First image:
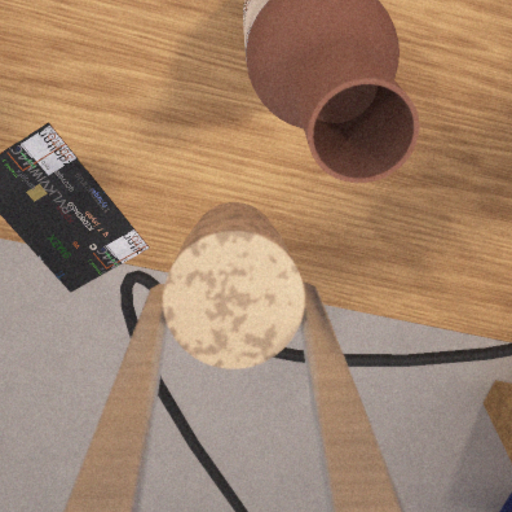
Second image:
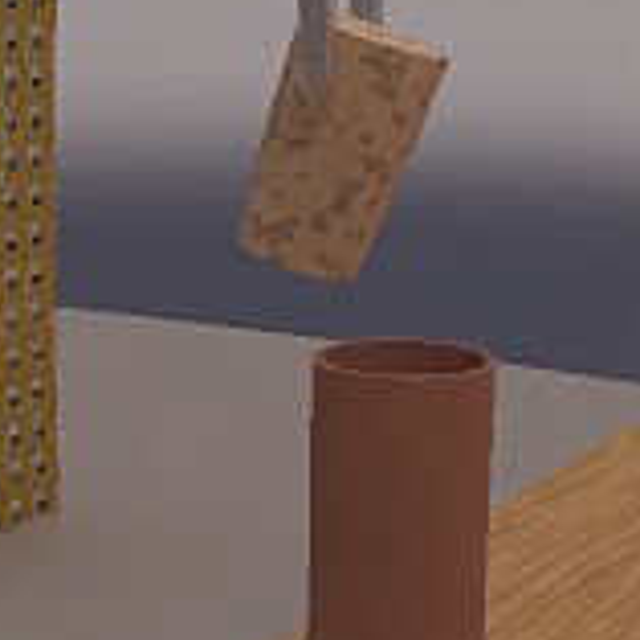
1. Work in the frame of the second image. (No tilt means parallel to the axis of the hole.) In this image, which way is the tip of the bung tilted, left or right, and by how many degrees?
Left, 17 degrees

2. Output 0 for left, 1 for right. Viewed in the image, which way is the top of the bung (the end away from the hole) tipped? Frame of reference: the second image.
1

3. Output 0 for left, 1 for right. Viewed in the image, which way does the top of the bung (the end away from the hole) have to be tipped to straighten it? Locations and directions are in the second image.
0

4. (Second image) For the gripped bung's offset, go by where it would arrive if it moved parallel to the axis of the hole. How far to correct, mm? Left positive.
-16 mm

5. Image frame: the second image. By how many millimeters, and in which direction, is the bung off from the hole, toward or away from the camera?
35 mm away from the camera

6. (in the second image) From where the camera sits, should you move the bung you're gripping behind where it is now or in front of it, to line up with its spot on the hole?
In front

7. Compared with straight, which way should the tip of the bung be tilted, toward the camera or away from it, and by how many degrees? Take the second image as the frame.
Toward the camera, 4°

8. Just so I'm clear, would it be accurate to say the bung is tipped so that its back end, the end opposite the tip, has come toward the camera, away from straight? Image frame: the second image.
Yes
